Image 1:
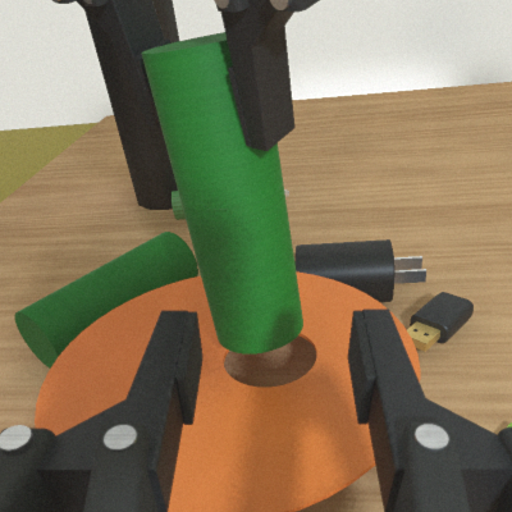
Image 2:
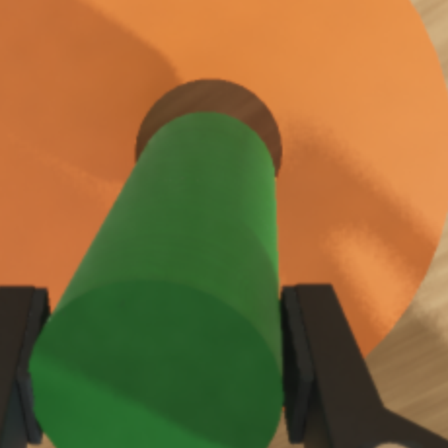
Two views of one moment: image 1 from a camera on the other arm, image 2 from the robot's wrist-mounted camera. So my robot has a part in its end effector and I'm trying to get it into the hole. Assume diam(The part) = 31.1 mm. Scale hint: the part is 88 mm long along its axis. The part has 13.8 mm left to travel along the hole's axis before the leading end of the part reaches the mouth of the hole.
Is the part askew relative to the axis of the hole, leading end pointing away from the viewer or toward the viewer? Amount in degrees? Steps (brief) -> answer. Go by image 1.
Leading end at [260, 328]
50 mm back along its center line: [231, 188]
If it were straight, that would be at [241, 189]
The difference has a component of 3.5 px away from the viewer
At about 1.24 px/mm, that's 3.5 / 1.24 = 2.8 mm
Its tail end leans asin(2.8 / 50) = 3° that way, so its leading end points toward the viewer
=> Toward, 3°
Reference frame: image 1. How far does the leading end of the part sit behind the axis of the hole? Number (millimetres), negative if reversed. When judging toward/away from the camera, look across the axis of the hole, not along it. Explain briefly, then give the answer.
Image 1: leading end at [260, 328], hole at [269, 355]
Image 2: leading end at [205, 183], hole at [208, 156]
Let g be the gap along the axis, d the offset away from image 1's camera, and s the offset to the right in image 1
s ≈ -2.2 mm
In image 1 it looks 10.2 mm out along the axis: 0.79 g + 0.62 d = 10.2
In image 2 it looks 5.7 mm out along the axis: 0.25 g - 0.74 d - 0.62 s = 5.7
Solving: g = 13.8 mm, d = -1.2 mm
=> -1.2
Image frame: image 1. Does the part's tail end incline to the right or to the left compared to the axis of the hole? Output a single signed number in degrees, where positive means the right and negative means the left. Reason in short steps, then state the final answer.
Leading end at [260, 328]
50 mm back along its center line: [231, 188]
If it were straight, that would be at [241, 189]
The difference has a component of 9.9 px to the left
At about 3.37 px/mm, that's 9.9 / 3.37 = 2.9 mm
Its tail end leans asin(2.9 / 50) = 3° that way, so its leading end points to the right
=> -3
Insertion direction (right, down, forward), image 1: [0.10, 0.76, 0.64]
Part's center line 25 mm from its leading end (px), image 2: [195, 221]
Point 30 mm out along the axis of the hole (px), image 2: [210, 195]
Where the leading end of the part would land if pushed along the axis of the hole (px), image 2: [204, 166]
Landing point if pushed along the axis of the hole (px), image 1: [264, 358]
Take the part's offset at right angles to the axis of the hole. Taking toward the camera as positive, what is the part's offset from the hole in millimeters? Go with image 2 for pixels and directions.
-2.3 mm
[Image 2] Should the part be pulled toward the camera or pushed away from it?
pulled
